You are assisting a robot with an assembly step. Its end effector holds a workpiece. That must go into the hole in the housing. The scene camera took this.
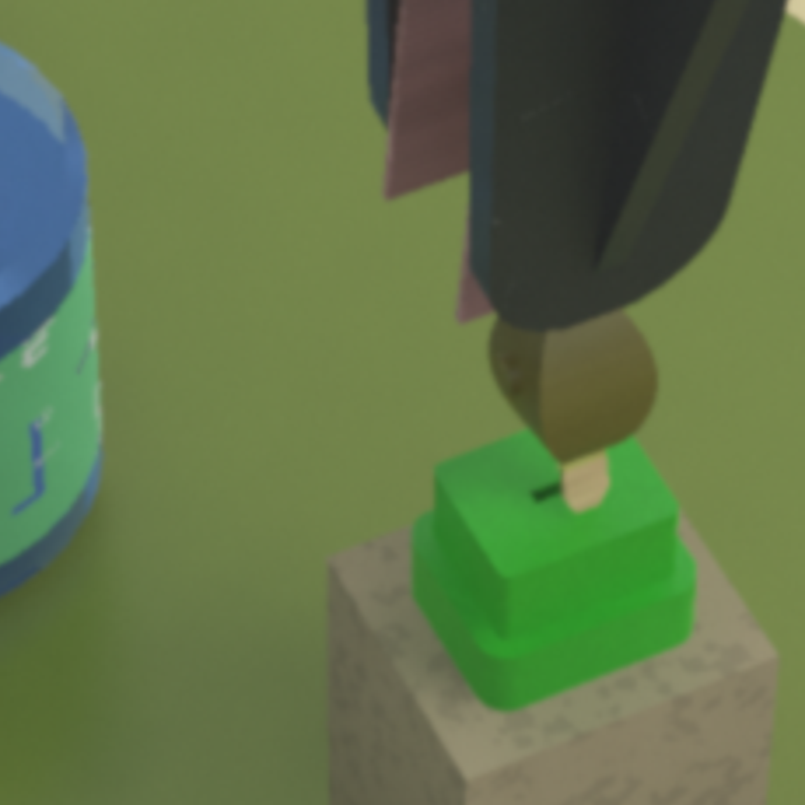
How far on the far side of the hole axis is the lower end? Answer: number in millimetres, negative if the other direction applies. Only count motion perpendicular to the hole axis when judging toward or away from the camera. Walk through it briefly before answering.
Lower end at (587,507), hole at (556,488)
Gap along the axis ≈ 0.2 mm
Pushed straight in, it lands at (587,508)
Its miss has a component of 18.9 px to the near side
Scale that way ≈ 8.64 px/mm
Offset = 18.9 / 8.64 = 2.2 mm
Answer: -2.2
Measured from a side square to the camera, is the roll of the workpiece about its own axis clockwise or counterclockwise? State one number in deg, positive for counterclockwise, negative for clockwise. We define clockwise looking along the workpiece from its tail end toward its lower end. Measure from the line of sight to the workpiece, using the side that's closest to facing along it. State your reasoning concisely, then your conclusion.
Across its lower end, its midline runs from (575,511) to (598,502)
Square to the camera, that would run from (574,508) to (600,505)
So it's rolled about 24° counterclockwise
Answer: 24
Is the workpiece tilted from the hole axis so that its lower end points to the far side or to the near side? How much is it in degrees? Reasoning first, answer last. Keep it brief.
Lower end at (587,507)
10 mm back along its center line: (578,420)
If it were straight, that would be at (590,435)
The difference has a component of 17.0 px to the far side
At about 8.69 px/mm, that's 17.0 / 8.69 = 2.0 mm
Its tail end leans asin(2.0 / 10) = 12° that way, so its lower end points to the near side
Answer: Near side, 12°
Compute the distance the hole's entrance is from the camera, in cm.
53.9 cm
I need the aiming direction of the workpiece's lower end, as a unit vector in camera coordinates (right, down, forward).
[0.06, 0.74, 0.67]
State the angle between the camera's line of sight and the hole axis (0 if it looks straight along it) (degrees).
39°
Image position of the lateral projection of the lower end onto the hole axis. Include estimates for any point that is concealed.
(556,486)
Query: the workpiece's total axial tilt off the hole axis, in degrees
13°
